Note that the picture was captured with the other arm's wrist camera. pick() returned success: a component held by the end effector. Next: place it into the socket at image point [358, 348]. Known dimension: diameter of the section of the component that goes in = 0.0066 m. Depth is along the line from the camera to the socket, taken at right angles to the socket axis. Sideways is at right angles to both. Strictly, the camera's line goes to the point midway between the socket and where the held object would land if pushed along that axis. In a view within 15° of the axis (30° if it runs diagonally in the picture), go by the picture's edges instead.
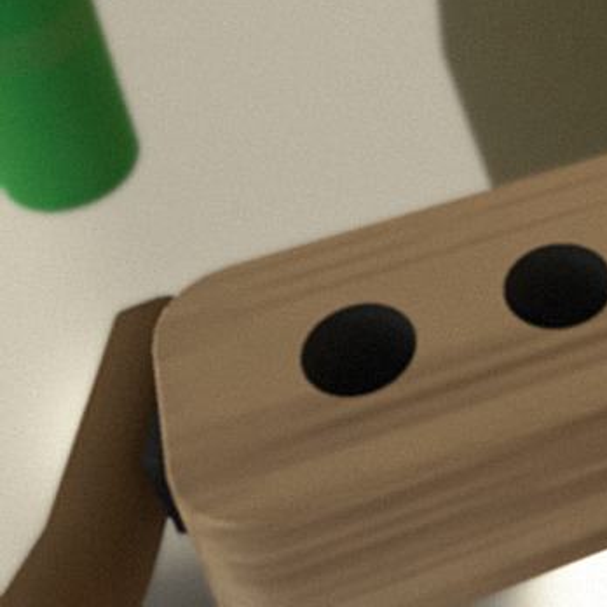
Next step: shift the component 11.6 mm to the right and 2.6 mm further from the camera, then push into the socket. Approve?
Yes. It's already straight, so go ahead.
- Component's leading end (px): (73, 167)
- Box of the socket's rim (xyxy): [299, 302, 416, 397]
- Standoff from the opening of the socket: 23.8 mm
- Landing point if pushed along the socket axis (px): (185, 451)
